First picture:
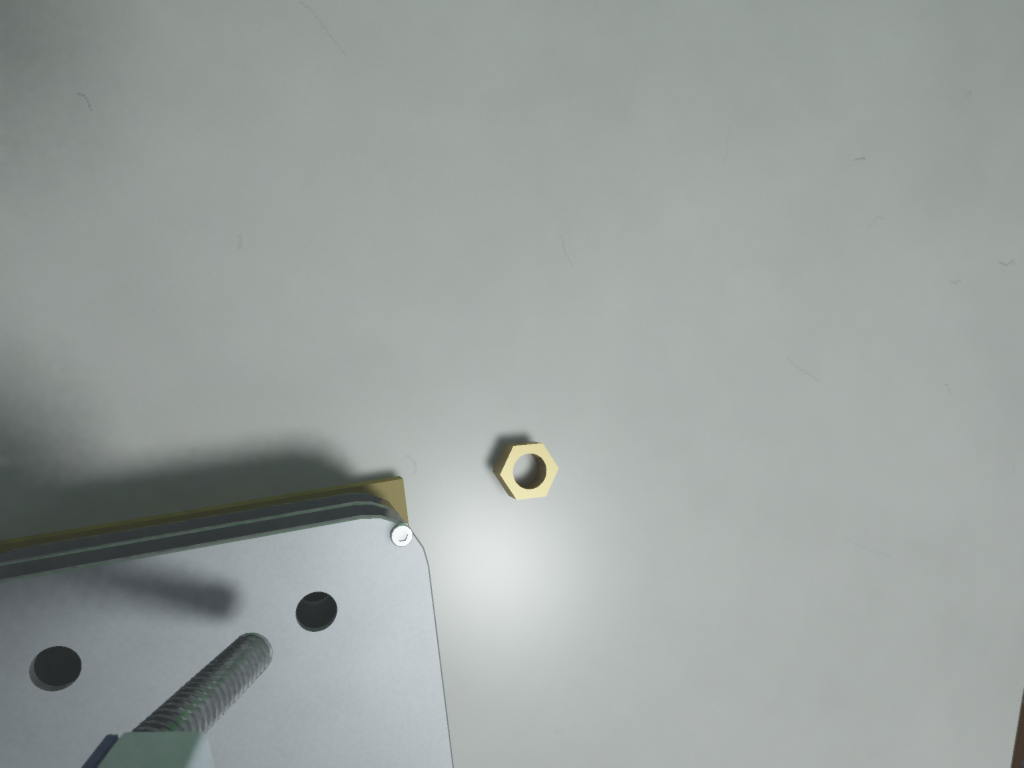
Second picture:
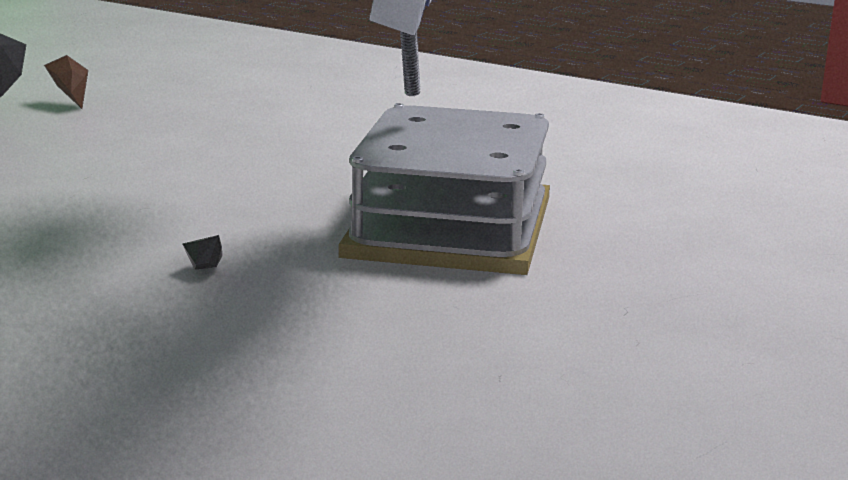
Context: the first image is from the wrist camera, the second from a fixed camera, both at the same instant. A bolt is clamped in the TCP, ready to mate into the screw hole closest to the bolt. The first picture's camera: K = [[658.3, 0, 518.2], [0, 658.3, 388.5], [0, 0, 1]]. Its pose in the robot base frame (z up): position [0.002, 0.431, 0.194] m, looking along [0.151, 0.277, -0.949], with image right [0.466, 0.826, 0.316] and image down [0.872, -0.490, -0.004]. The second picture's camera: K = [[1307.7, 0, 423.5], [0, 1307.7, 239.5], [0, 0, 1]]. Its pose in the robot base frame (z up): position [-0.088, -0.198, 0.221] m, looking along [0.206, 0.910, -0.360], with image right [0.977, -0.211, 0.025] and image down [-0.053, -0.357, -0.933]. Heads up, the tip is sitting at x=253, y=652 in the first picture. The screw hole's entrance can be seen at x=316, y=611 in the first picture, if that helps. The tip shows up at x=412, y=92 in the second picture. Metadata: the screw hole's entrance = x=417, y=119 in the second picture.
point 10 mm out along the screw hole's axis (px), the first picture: x=317, y=627
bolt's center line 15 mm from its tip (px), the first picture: x=212, y=691
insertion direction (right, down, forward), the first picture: [-0.32, 0.00, 0.95]
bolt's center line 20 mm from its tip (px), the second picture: x=410, y=57
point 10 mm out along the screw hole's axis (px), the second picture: x=417, y=99
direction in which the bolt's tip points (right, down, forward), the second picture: [0.05, 0.75, 0.66]
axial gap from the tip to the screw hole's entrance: 17 mm
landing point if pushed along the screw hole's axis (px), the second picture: x=411, y=125
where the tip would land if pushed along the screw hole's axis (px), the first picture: x=258, y=622

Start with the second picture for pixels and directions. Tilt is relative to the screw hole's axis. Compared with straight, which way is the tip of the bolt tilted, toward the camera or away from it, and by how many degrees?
Away from the camera, 20°

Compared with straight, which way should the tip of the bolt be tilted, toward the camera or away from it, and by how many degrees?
Toward the camera, 20°

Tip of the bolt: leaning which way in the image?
Right

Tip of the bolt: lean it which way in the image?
Left

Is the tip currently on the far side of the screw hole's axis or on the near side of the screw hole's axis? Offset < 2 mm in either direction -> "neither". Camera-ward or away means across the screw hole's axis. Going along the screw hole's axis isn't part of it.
near side

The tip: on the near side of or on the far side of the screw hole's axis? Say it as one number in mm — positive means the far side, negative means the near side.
-12
